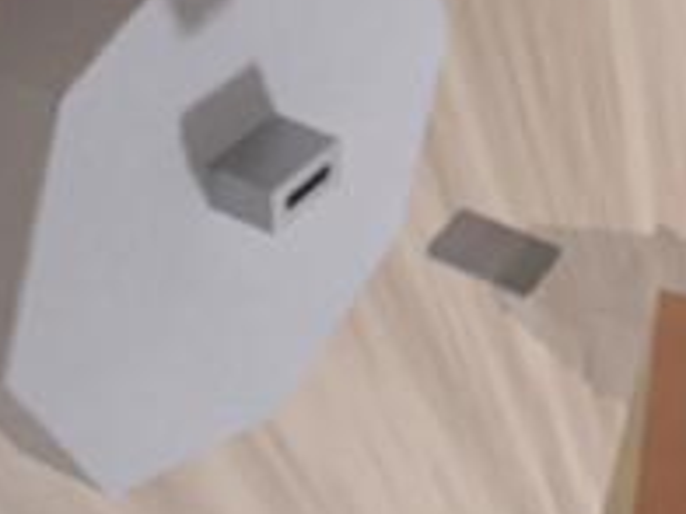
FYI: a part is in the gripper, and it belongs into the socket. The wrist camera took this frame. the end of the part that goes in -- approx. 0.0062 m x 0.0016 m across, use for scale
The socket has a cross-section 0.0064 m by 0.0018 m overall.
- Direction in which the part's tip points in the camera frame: [-0.90, -0.33, 0.28]
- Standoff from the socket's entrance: 11.5 mm
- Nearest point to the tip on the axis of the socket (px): (421, 234)
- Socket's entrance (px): (308, 186)
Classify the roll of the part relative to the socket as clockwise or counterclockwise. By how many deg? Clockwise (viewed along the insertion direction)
Counterclockwise, 6°
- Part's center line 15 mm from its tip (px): (597, 295)
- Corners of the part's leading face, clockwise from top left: (464, 203), (464, 216), (425, 260), (424, 247)
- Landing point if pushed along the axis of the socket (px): (334, 185)
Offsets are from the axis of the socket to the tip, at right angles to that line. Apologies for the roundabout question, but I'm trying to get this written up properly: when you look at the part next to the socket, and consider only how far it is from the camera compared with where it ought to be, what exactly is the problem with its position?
It's too far from the camera
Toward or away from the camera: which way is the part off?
Away from the camera
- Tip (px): (445, 231)
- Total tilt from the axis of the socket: 0°
